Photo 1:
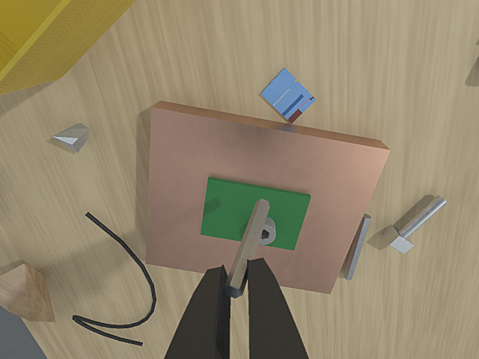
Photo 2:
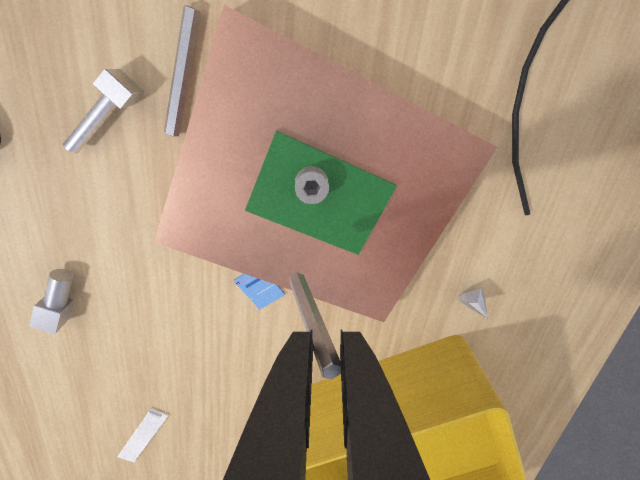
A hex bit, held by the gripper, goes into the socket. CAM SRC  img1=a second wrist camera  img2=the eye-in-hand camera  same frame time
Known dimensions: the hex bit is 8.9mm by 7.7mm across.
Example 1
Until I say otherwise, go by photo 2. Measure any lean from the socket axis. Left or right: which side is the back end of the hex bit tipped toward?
Right
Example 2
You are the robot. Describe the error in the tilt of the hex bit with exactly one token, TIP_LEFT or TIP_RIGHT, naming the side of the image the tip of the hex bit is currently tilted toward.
TIP_LEFT
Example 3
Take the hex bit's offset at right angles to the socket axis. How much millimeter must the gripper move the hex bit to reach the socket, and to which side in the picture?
9 mm to the right
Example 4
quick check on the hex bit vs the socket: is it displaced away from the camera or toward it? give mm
away from the camera, 42 mm
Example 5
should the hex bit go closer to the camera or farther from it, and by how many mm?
closer to the camera, 42 mm
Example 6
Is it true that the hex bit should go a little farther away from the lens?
No
